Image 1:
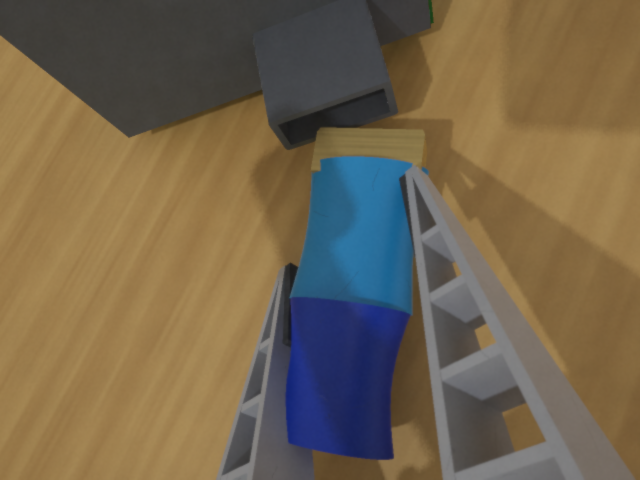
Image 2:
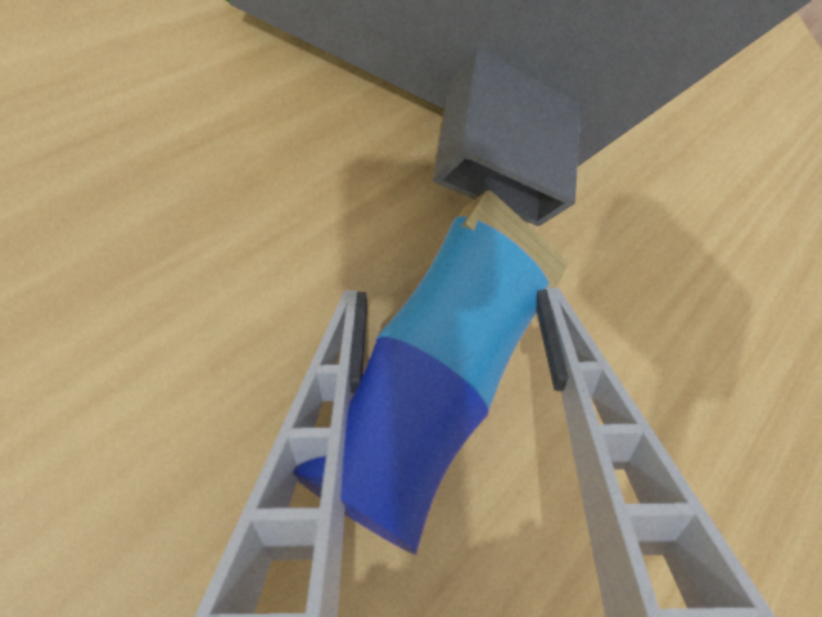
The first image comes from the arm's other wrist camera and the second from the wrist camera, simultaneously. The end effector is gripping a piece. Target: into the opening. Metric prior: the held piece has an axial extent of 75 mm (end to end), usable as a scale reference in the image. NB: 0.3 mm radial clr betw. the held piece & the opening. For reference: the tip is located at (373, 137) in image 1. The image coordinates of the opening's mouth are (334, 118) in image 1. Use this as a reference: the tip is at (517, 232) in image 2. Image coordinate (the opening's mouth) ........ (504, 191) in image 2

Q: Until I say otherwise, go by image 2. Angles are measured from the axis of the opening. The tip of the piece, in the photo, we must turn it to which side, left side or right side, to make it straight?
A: left

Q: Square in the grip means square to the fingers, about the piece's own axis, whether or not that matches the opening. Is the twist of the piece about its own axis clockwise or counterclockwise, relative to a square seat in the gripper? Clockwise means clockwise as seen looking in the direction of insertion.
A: Clockwise

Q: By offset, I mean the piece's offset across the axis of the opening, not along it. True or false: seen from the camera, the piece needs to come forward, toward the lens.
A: True

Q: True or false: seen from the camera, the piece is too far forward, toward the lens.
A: False

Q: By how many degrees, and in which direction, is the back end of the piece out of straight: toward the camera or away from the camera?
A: 9°, toward the camera

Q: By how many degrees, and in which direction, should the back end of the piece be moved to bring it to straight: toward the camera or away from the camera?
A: 9°, away from the camera

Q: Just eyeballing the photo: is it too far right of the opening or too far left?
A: It's too far right.

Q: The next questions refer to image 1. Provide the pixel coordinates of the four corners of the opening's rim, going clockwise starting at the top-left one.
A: (277, 124), (383, 88), (390, 111), (291, 145)

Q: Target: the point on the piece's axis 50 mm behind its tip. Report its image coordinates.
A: (345, 333)

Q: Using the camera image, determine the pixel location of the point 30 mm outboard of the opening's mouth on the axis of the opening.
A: (360, 224)

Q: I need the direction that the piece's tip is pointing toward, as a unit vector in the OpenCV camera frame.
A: [0.16, -0.97, 0.21]

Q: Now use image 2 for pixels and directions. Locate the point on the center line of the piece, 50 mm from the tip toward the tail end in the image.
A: (417, 403)

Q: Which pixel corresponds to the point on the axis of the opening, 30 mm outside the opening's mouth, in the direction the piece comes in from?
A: (491, 309)

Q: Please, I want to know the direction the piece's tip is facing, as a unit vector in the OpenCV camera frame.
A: [0.49, -0.77, 0.42]

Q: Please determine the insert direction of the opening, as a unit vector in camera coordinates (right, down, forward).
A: [0.15, -0.92, 0.36]

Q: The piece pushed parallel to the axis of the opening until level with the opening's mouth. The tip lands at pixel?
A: (519, 212)

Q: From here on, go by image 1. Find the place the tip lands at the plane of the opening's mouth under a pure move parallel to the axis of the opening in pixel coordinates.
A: (368, 118)
